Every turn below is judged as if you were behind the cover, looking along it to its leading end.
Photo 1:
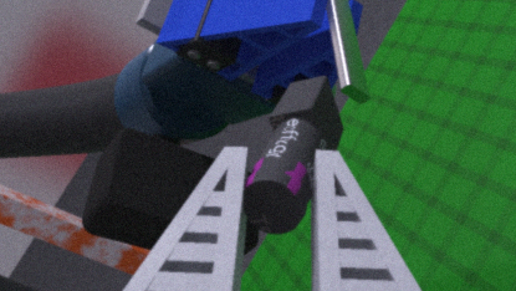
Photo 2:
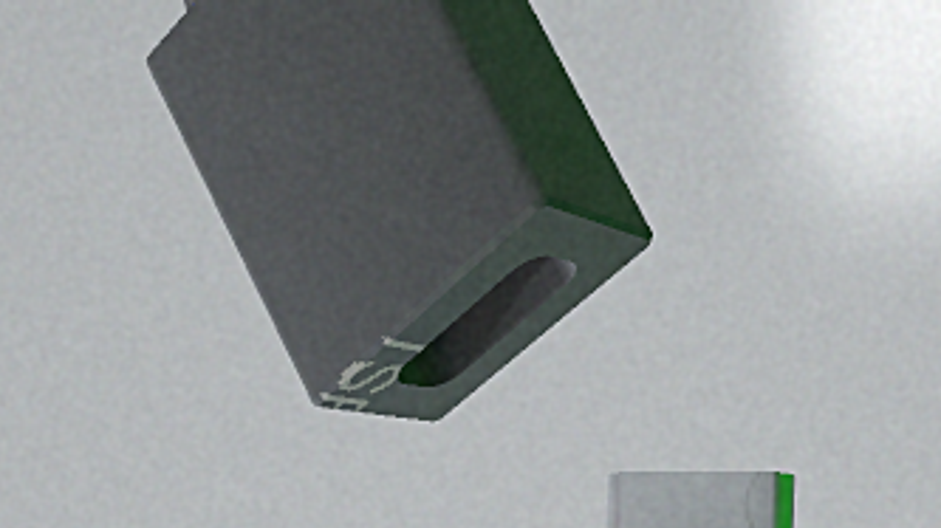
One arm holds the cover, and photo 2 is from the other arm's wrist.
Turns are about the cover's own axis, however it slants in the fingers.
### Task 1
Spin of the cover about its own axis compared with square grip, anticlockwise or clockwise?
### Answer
Anticlockwise

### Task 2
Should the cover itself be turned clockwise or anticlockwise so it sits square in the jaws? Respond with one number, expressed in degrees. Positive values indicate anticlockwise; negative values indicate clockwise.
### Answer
-21

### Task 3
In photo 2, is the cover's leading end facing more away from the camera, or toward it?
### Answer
Toward
